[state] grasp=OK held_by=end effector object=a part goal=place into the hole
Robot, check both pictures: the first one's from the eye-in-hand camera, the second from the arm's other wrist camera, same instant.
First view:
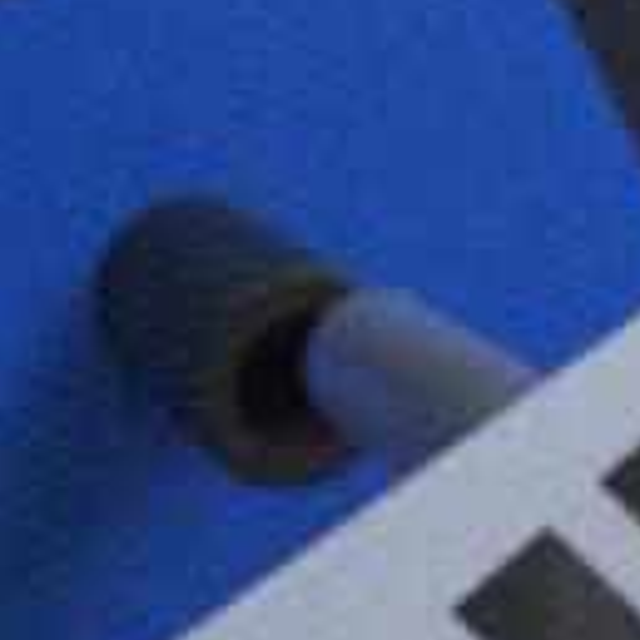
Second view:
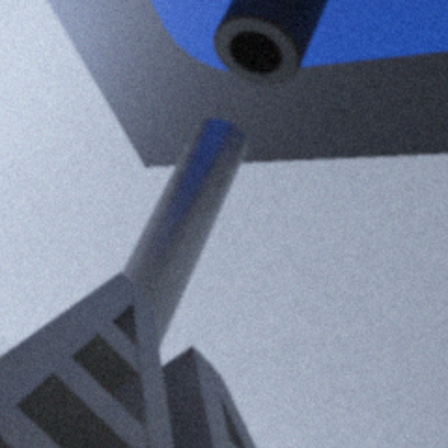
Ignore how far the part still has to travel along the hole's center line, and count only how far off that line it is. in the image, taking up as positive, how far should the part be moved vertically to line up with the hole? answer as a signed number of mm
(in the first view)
-3.6 mm
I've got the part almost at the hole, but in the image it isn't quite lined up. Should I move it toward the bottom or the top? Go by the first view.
bottom
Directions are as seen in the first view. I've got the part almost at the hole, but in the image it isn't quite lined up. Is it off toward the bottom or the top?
top
